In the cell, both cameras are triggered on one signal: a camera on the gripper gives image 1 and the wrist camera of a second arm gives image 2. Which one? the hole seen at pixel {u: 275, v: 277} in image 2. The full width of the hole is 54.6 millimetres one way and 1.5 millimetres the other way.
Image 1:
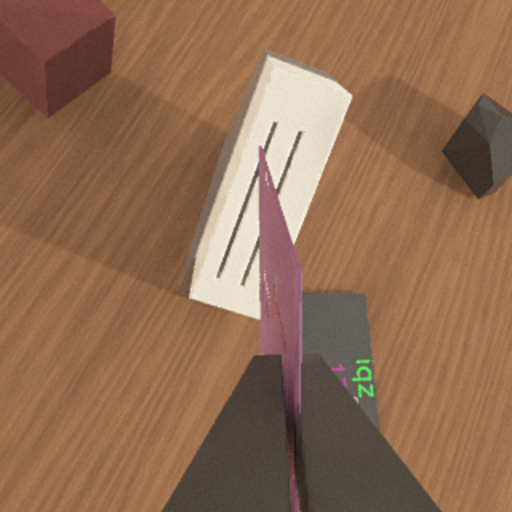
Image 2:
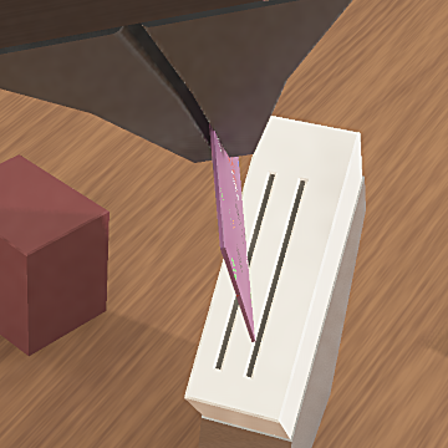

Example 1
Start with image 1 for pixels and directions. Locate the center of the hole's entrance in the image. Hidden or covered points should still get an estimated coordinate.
(270, 211)

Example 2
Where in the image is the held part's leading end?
(260, 247)

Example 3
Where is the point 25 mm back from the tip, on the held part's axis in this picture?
(267, 284)

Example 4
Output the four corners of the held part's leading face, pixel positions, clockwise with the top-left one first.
(258, 150), (261, 150), (263, 337), (259, 337)

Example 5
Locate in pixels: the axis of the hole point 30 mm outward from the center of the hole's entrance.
(274, 242)

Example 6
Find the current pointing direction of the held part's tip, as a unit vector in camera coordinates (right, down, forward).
[-0.12, -0.28, 0.95]

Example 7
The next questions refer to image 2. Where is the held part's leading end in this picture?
(243, 229)

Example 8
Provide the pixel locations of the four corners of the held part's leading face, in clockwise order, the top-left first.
(231, 126), (235, 125), (255, 336), (251, 336)

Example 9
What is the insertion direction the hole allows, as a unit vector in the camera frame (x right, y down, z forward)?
[0.26, 0.17, 0.95]

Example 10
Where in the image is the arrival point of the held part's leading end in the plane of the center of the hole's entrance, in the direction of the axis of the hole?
(258, 270)

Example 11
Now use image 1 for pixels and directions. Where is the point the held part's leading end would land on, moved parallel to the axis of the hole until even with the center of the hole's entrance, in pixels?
(257, 203)

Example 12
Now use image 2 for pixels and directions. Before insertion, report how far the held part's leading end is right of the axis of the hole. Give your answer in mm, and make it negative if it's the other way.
-4.3

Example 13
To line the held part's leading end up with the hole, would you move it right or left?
Right

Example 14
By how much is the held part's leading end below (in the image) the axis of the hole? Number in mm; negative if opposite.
-2.3

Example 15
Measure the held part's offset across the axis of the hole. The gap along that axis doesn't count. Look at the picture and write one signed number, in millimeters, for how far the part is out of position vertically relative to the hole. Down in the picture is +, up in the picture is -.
-2.3 mm

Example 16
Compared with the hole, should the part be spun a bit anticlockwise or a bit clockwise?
clockwise

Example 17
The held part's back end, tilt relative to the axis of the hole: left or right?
Right
